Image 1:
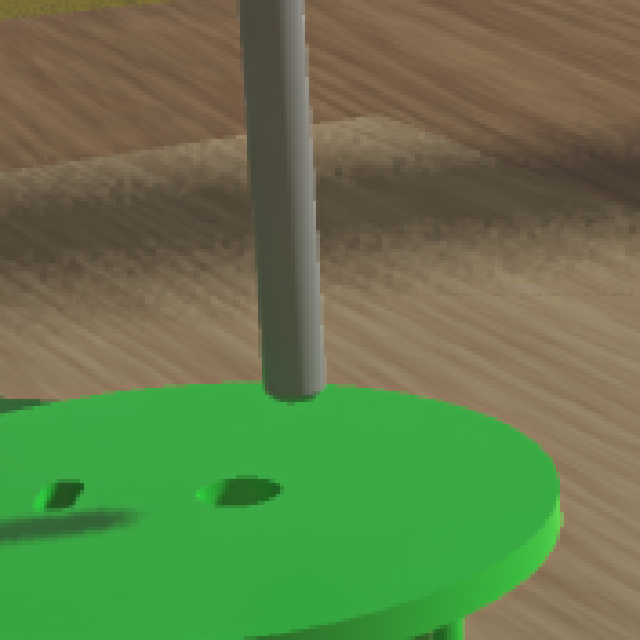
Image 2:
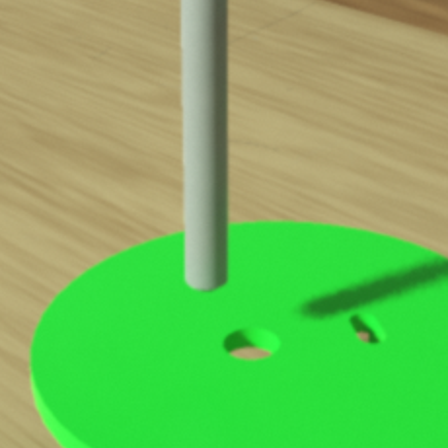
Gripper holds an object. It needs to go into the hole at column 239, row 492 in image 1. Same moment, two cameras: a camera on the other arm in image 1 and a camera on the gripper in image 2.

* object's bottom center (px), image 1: (295,396)
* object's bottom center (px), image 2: (207,284)
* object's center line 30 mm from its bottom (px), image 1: (273,47)
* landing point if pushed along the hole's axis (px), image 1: (301,495)
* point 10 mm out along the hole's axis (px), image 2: (251,275)
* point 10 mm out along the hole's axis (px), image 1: (231,381)
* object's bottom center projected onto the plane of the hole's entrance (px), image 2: (207,344)
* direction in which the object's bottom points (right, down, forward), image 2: [-0.03, 0.92, 0.39]
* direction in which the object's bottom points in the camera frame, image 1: [0.04, 0.97, 0.25]
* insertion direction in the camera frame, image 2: [-0.03, 0.92, 0.39]
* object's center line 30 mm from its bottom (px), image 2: (205,59)
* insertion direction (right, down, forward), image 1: [0.04, 0.97, 0.25]

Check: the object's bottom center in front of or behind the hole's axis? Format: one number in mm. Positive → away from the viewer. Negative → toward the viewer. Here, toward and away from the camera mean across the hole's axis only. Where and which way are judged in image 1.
-2

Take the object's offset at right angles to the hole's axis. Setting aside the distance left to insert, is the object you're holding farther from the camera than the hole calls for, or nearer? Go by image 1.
Nearer
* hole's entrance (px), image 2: (251,343)
